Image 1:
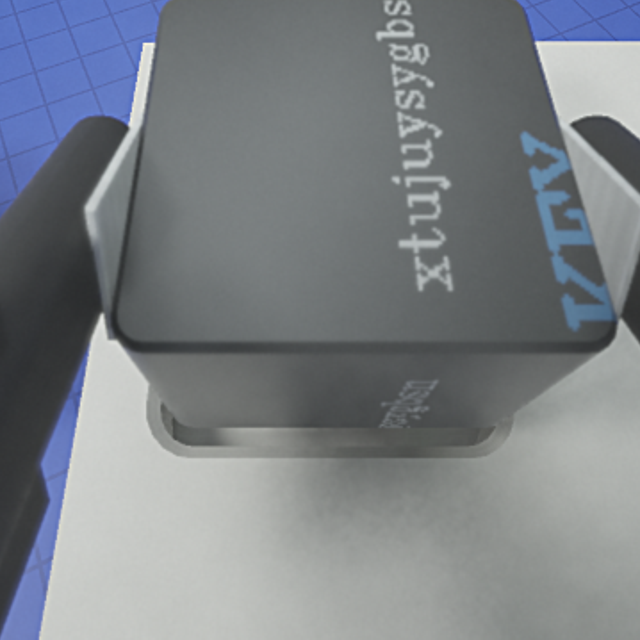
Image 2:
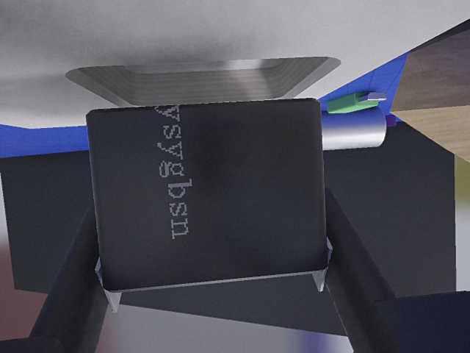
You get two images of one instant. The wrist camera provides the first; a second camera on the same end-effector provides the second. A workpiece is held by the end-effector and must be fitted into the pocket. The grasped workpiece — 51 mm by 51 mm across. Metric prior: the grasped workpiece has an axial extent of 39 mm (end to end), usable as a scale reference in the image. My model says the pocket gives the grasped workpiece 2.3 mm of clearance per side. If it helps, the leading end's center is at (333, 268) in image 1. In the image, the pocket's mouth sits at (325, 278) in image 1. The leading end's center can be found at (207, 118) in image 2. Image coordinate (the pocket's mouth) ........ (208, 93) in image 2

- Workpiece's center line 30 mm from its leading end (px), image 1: (346, 175)
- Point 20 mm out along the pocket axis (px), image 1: (331, 227)
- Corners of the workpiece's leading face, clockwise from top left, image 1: (200, 150), (456, 150), (504, 422), (174, 422)
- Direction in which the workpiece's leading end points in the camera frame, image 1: [0.00, 0.55, 0.84]
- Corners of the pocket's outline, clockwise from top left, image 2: (64, 70), (341, 58), (280, 104), (135, 112)
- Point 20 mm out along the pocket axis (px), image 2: (213, 161)
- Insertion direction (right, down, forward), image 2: [-0.07, -1.00, -0.07]
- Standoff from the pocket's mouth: 7 mm
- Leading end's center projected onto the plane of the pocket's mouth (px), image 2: (205, 92)
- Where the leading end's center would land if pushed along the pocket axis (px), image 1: (330, 285)
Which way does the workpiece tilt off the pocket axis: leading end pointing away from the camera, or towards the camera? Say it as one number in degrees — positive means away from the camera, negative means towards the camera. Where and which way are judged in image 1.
0.0
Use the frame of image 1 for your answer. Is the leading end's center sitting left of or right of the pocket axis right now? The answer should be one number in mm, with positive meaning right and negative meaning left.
+1
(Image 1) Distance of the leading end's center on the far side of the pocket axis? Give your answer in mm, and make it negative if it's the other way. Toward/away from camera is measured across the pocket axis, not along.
-1
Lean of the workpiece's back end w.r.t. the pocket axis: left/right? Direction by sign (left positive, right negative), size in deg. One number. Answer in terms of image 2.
+0.1
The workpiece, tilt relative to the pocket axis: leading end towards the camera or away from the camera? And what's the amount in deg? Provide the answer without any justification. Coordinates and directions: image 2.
0.0°
